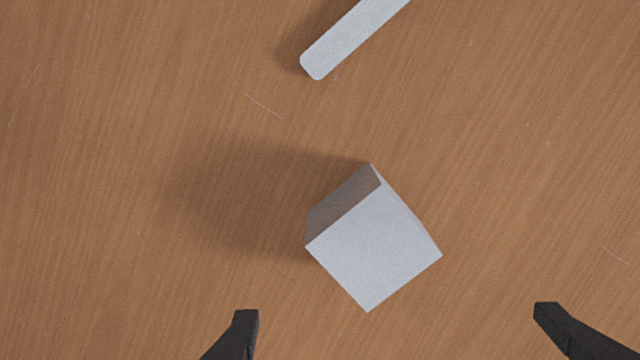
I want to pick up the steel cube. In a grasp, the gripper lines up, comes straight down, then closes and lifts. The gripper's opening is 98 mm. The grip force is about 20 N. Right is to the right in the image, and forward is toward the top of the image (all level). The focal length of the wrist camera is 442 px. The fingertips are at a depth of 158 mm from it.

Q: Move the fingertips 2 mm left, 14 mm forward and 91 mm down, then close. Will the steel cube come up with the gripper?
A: No.

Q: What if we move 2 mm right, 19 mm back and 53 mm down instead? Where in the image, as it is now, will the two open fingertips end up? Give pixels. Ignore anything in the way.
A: [277, 289] and [479, 284]

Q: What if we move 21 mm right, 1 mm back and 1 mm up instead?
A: [318, 319] and [591, 312]

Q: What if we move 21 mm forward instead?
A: [257, 262] and [540, 255]

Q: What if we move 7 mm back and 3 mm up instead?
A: [259, 340] and [534, 333]

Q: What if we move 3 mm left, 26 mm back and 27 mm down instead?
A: [261, 334] and [487, 328]

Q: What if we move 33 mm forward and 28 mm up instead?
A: [243, 270] and [597, 261]

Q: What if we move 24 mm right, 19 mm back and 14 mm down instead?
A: [324, 339] and [568, 333]
